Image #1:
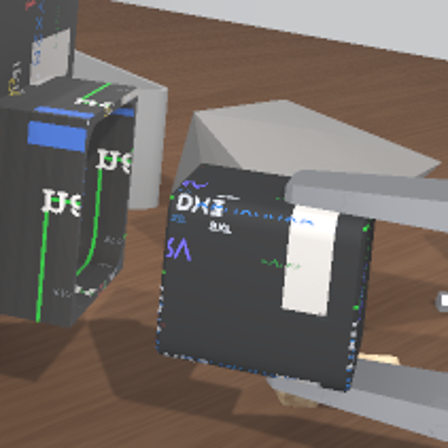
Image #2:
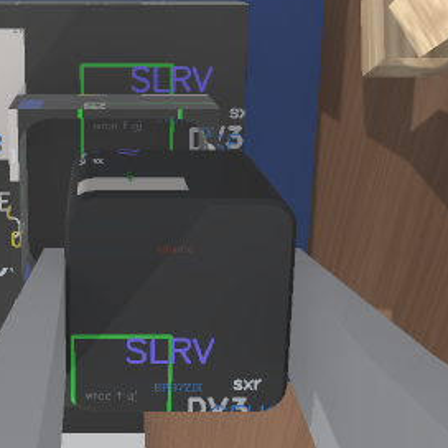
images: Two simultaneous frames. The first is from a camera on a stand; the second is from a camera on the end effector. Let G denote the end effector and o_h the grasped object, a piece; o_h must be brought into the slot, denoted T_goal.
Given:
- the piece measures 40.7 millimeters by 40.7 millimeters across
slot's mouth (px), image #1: (106, 200)
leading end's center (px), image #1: (178, 254)
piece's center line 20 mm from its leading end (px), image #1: (258, 268)
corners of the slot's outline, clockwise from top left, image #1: (88, 128), (135, 96), (121, 262), (73, 315)
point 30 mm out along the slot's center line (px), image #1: (222, 219)
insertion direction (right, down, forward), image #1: [-0.94, -0.11, 0.33]
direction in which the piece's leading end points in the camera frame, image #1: [-0.94, -0.11, 0.33]
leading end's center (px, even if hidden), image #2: (161, 237)
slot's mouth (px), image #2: (113, 211)
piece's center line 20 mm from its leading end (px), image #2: (168, 265)
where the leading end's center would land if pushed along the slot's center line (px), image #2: (155, 214)
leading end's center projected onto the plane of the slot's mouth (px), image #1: (102, 240)
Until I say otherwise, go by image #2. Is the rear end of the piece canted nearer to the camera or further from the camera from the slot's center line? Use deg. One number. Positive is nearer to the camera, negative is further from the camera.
0
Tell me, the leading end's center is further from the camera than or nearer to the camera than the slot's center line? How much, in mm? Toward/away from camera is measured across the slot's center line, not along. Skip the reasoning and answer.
2.4 mm further
